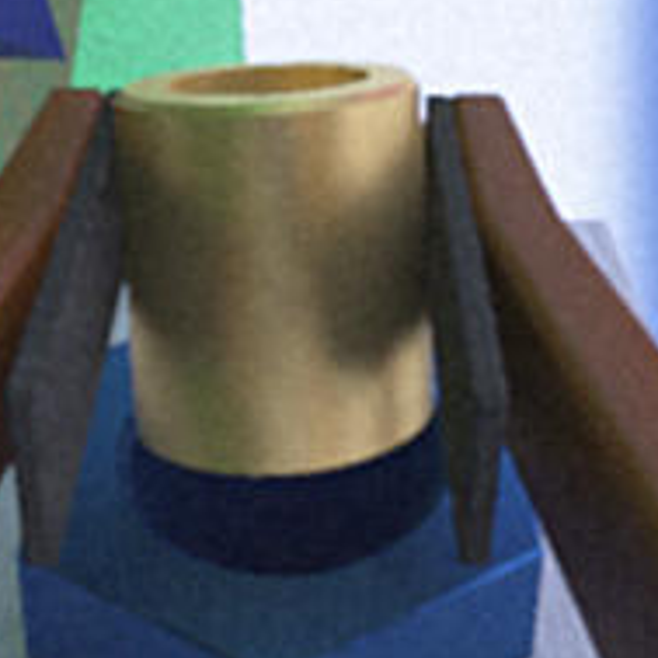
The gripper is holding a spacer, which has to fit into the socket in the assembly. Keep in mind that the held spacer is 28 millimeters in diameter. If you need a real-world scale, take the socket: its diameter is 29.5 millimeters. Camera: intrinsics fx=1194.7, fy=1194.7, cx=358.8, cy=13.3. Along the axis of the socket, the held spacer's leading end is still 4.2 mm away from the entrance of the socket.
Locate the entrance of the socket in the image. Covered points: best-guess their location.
[286, 442]

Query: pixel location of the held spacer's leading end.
[285, 403]

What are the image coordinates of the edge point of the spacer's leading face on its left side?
[136, 414]

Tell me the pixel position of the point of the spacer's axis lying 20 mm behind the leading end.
[274, 195]

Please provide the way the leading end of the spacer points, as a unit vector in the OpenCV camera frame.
[0.05, 0.99, 0.09]

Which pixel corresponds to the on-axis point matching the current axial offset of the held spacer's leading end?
[286, 406]

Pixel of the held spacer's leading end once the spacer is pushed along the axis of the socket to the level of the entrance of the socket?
[285, 439]

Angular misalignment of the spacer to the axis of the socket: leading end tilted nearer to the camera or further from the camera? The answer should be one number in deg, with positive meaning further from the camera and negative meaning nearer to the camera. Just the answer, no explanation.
-16

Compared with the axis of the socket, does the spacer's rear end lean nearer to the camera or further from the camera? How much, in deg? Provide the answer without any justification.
16 degrees further

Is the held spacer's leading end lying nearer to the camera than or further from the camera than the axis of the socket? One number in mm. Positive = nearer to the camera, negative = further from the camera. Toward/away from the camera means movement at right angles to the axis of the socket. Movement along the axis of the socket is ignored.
-0.4

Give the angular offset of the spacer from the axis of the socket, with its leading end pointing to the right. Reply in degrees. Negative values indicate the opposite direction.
3
